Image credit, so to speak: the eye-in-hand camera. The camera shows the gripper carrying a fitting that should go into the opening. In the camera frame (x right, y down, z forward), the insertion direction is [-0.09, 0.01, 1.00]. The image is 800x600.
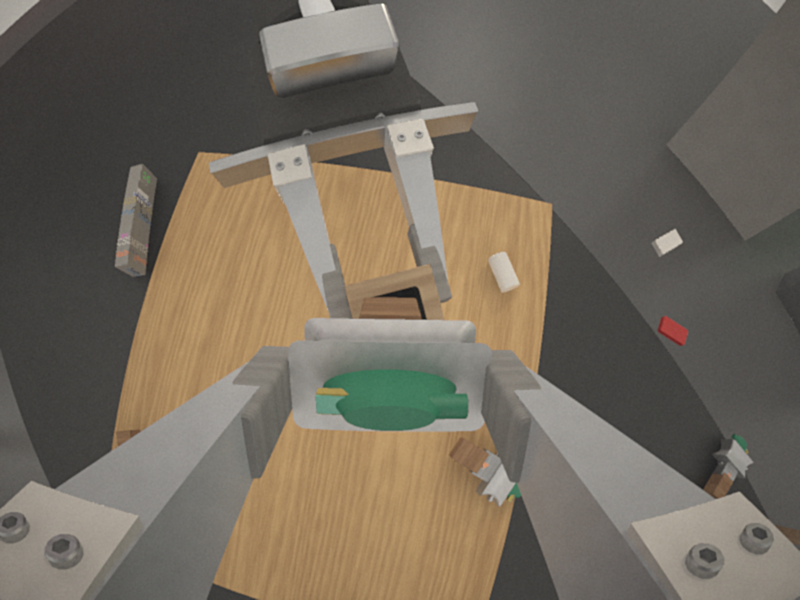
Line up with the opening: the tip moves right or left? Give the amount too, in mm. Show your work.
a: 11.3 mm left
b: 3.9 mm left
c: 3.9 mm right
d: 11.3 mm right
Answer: Tip at (389, 322), opening at (399, 317)
Gap along the axis ≈ 6.3 mm
Pushed straight in, it lands at (388, 321)
Its miss has a component of 10.8 px left
Scale that way ≈ 2.74 px/mm
Offset = 10.8 / 2.74 = 3.9 mm
So: c
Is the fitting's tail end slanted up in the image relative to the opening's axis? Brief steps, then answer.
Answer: Tip at (389, 322)
50 mm back along its center line: (389, 382)
If it were straight, that would be at (407, 332)
The difference has a component of 50.4 px down in the image
At about 4.33 px/mm, that's 50.4 / 4.33 = 11.6 mm
Its tail end leans asin(11.6 / 50) = 13° that way, so its tip points up in the image
So: No
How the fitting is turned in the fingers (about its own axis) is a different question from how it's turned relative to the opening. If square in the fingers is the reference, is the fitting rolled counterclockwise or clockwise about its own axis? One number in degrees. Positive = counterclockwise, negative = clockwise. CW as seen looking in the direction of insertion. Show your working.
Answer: Across its tip, its midline runs from (365, 321) to (414, 322)
Square in the fingers, that would run from (365, 321) to (414, 322)
So it's rolled about 0°
So: 0
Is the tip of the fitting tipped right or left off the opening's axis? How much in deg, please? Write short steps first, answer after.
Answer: Tip at (389, 322)
50 mm back along its center line: (389, 382)
If it were straight, that would be at (407, 332)
The difference has a component of 17.2 px left
At about 4.36 px/mm, that's 17.2 / 4.36 = 3.9 mm
Its tail end leans asin(3.9 / 50) = 4° that way, so its tip points right
So: Right, 4°
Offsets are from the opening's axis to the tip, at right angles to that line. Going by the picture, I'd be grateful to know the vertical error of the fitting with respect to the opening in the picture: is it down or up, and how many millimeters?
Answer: Down, 1.3 mm
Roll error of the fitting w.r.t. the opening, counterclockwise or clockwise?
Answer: Clockwise
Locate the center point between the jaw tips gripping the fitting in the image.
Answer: (386, 375)
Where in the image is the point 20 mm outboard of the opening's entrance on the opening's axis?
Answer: (405, 320)
